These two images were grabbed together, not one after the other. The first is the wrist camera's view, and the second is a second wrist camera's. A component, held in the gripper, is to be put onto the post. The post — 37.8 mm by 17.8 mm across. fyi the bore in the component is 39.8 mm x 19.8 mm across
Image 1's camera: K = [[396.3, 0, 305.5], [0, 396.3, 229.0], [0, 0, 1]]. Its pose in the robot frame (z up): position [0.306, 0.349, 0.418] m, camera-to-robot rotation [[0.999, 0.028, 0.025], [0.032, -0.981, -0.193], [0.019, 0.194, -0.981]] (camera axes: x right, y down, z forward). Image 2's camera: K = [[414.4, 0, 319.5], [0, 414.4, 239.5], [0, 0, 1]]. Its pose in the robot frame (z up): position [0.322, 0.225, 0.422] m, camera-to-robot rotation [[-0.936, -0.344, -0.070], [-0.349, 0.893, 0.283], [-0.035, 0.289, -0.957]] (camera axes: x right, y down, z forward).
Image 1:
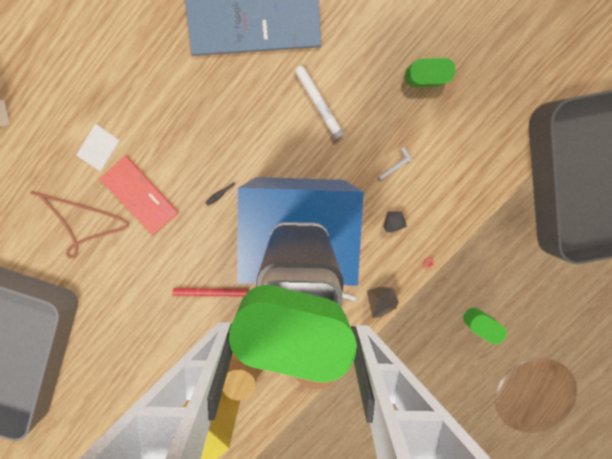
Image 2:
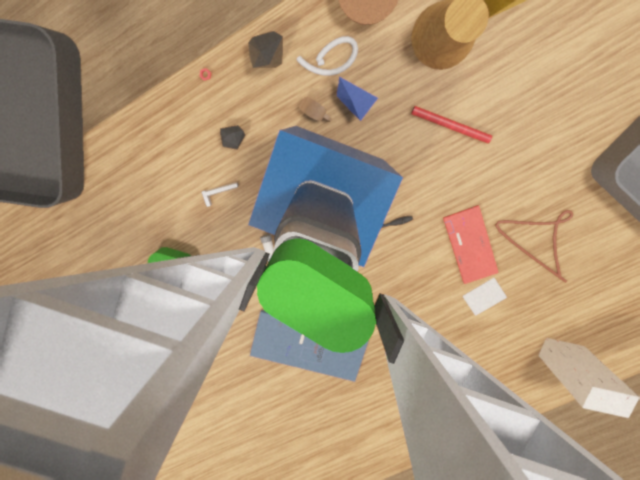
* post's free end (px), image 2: (316, 260)

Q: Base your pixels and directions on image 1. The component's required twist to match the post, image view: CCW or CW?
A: CCW

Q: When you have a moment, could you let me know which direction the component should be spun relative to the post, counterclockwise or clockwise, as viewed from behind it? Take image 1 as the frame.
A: Counterclockwise
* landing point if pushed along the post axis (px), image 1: (293, 300)
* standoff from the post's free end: 20.9 mm
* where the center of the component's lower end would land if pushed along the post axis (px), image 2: (322, 262)

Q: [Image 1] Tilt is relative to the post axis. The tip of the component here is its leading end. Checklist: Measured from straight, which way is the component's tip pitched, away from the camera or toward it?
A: The tip is pitched 4° away from the camera.

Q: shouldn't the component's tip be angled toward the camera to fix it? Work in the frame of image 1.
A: yes
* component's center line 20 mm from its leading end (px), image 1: (293, 341)
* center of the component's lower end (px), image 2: (320, 280)
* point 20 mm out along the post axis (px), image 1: (300, 318)
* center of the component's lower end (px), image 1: (293, 319)

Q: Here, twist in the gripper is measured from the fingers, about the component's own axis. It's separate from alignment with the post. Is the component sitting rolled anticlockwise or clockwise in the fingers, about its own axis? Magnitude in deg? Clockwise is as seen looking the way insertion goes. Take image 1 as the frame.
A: clockwise, 13 degrees
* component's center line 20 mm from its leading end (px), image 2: (316, 306)

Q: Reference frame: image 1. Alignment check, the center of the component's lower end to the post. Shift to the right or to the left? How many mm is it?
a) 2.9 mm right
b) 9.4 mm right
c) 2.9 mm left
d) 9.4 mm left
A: a
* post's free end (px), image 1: (300, 300)
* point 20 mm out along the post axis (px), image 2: (313, 277)
